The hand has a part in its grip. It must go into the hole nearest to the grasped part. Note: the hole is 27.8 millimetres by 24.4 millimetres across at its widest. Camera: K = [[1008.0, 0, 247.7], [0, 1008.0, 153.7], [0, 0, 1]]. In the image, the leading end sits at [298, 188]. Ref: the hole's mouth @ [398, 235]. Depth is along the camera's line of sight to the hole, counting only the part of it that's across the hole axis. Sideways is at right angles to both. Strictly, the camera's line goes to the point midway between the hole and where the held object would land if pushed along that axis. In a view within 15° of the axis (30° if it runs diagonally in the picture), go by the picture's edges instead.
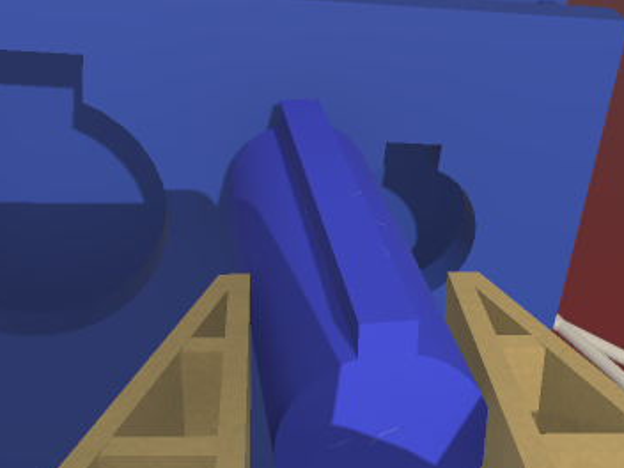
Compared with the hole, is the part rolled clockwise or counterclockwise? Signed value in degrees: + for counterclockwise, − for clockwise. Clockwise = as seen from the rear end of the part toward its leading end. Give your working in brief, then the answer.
Across its leading end, its midline runs from [227, 192] to [369, 184]
Matched to the hole, that would run from [227, 185] to [368, 191]
So it's rolled about 6° counterclockwise
Answer: 6
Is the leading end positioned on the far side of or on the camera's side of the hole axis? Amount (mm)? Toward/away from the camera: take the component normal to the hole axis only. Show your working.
Leading end at [298, 188], hole at [398, 235]
Gap along the axis ≈ 3.1 mm
Pushed straight in, it lands at [296, 179]
Its miss has a component of 87.7 px towards the camera
Scale that way ≈ 5.71 px/mm
Offset = 87.7 / 5.71 = 15.4 mm
Answer: Camera's side, 15.4 mm
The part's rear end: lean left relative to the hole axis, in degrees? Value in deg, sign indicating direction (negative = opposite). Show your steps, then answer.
Leading end at [298, 188]
50 mm back along its center line: [369, 401]
If it were straight, that would be at [359, 401]
The difference has a component of 9.1 px right
At about 9.71 px/mm, that's 9.1 / 9.71 = 0.9 mm
Its rear end leans asin(0.9 / 50) = 1° that way, so its leading end points left
Answer: -1
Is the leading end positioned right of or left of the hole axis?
Left
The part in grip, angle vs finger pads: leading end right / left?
Left
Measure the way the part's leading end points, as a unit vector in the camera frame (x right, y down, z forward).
[-0.10, -0.41, 0.91]
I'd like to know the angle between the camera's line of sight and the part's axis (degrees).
27°
